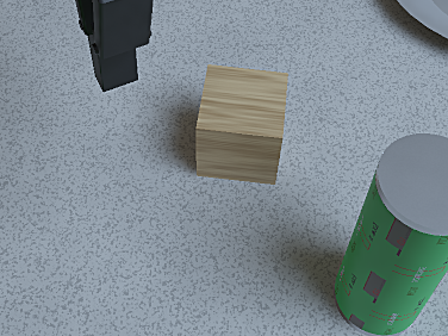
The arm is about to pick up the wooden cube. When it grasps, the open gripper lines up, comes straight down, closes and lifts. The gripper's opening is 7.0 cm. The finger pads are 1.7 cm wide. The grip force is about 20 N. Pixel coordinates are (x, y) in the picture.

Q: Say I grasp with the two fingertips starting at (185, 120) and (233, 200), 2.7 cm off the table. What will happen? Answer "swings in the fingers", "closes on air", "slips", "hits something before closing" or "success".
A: slips
